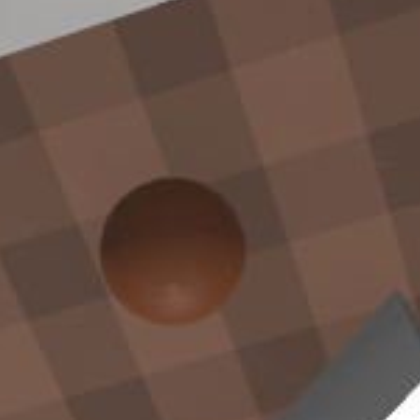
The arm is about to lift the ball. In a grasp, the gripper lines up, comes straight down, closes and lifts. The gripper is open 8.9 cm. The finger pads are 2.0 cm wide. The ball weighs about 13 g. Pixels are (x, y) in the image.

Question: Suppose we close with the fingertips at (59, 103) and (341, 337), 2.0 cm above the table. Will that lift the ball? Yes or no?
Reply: Yes
